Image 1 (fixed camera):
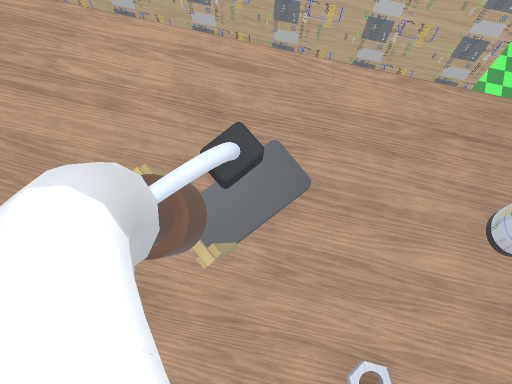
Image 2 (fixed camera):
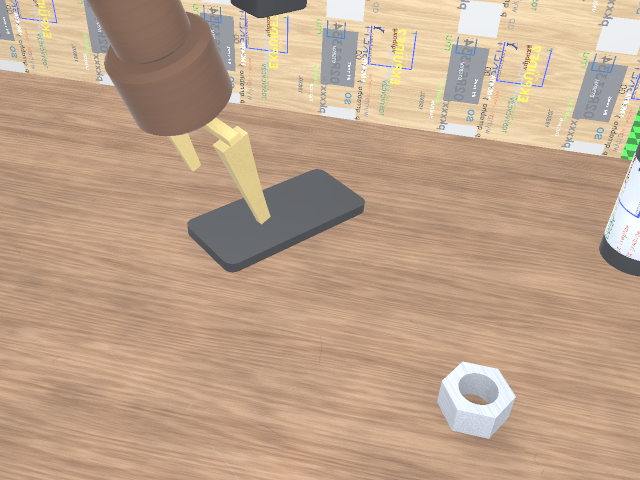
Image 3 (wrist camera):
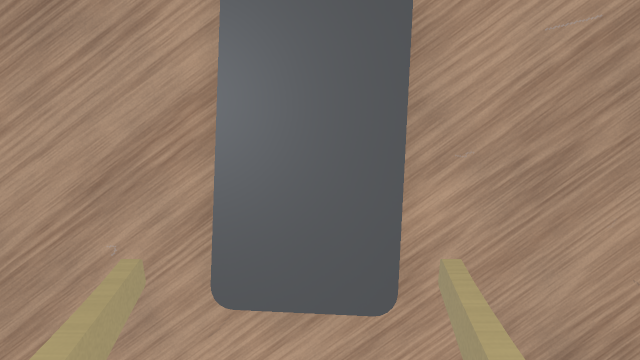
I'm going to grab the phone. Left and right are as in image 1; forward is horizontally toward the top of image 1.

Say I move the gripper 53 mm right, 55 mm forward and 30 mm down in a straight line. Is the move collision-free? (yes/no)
yes
